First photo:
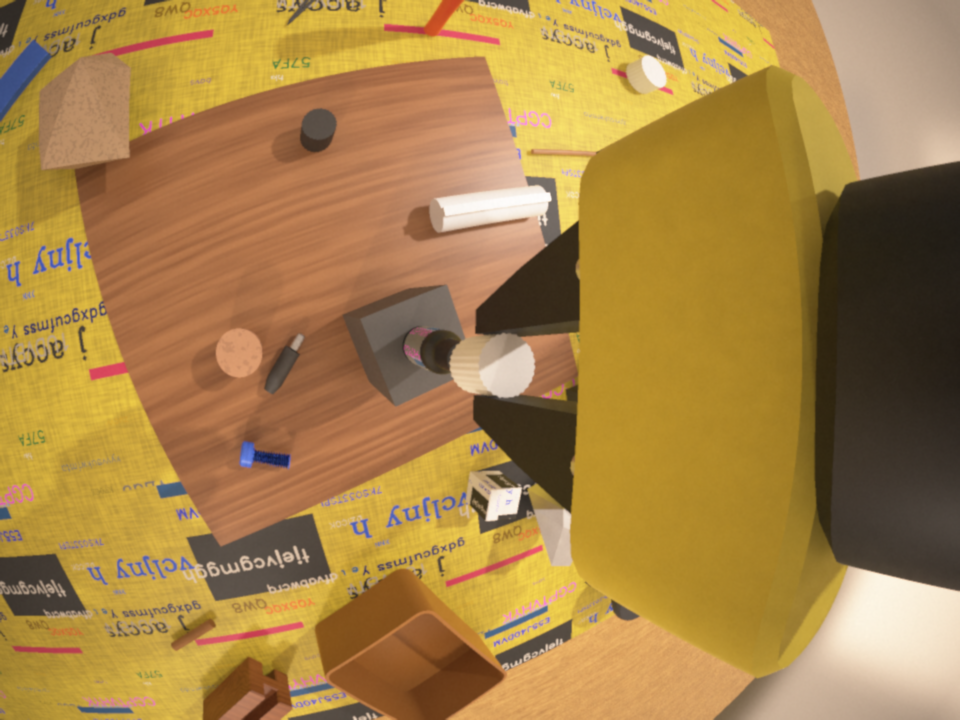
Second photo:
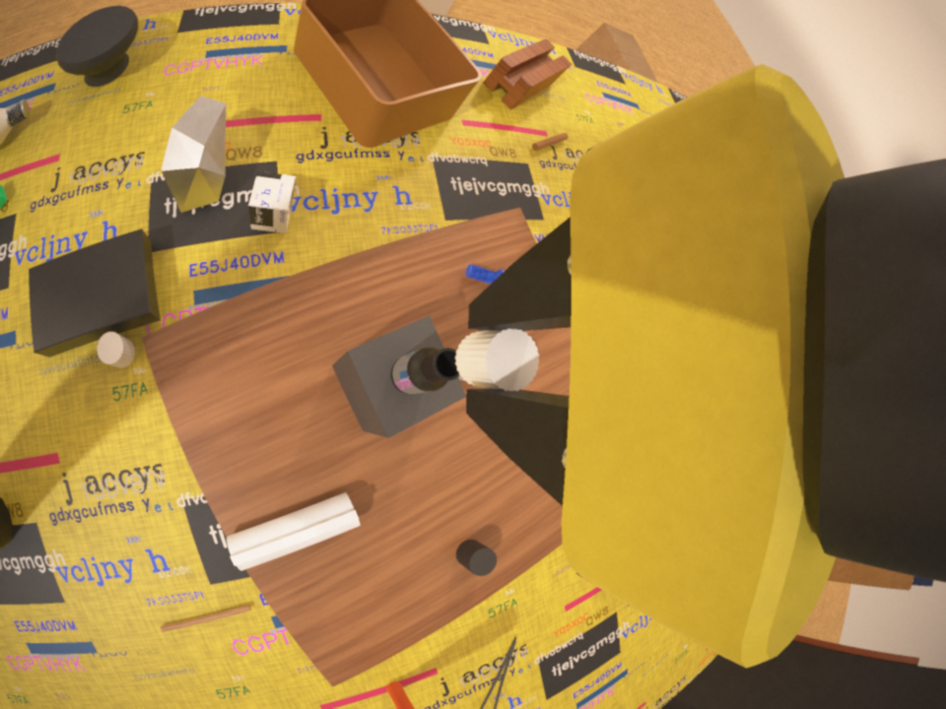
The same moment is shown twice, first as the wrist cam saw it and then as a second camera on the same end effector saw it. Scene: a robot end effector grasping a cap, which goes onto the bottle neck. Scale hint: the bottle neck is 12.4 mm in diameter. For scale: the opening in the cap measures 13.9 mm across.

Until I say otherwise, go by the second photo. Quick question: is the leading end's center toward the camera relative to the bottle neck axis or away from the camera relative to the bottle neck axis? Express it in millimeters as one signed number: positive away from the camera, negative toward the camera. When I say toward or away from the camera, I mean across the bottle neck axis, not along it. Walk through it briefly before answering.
The second photo: leading end at (480, 359), bottle neck at (449, 363)
The first photo: leading end at (475, 364), bottle neck at (463, 358)
Let g be the gap along the axis, d the offset away from the second photo's camera, and s the offset downward in the second photo
s ≈ 1.3 mm
In the second photo it looks 10.7 mm out along the axis: 0.4 g + 0.92 d - 0.01 s = 10.7
In the first photo it looks 4.6 mm out along the axis: 0.42 g - 0.79 d - 0.44 s = 4.6
Solving: g = 18.8 mm, d = 3.5 mm
Answer: 3.5
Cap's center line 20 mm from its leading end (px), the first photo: (506, 365)
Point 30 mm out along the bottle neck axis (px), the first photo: (502, 371)
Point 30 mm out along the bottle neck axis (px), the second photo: (486, 353)
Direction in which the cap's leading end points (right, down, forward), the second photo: [-0.44, 0.00, 0.90]
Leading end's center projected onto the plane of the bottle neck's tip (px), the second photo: (458, 364)
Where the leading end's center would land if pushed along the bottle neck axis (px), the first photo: (453, 357)
